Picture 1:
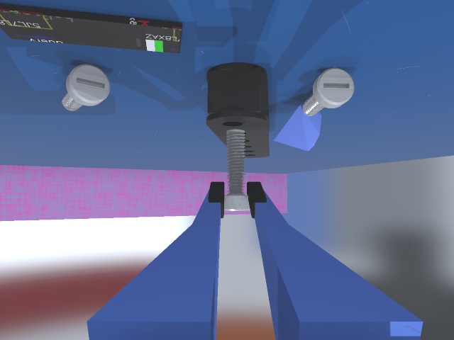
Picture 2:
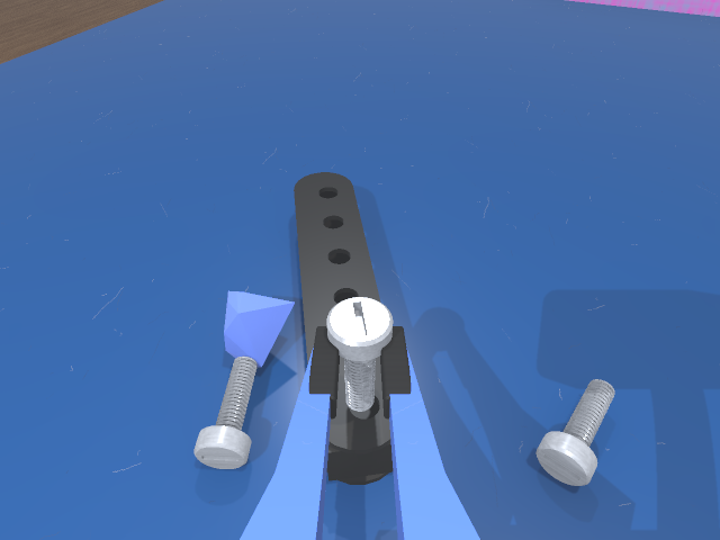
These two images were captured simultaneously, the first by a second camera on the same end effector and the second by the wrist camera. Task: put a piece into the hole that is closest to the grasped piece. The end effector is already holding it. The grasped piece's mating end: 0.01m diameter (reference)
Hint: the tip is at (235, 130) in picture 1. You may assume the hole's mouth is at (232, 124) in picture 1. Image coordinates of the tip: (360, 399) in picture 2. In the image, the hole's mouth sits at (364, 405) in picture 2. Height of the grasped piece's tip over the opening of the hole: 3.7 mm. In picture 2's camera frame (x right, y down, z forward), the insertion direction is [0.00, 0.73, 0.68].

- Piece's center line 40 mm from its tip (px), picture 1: (235, 207)
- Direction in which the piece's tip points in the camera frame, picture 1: [0.00, -1.00, 0.06]
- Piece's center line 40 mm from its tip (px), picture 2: (359, 321)
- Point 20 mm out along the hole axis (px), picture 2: (364, 371)
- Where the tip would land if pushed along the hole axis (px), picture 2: (360, 405)
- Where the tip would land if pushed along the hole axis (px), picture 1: (235, 123)
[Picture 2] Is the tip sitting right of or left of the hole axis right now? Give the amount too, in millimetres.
Left, 2 mm
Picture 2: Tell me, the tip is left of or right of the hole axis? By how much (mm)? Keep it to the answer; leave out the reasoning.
Left, 2 mm
